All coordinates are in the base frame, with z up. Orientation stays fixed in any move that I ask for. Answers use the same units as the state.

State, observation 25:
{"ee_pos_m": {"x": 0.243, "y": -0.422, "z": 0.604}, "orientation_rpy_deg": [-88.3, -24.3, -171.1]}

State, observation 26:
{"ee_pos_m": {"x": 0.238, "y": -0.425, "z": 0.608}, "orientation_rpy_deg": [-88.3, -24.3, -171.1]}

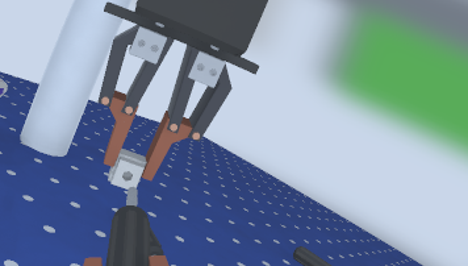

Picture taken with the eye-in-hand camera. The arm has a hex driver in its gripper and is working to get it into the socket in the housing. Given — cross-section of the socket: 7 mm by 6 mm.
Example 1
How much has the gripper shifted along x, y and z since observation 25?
{"x": -0.005, "y": -0.003, "z": 0.004}
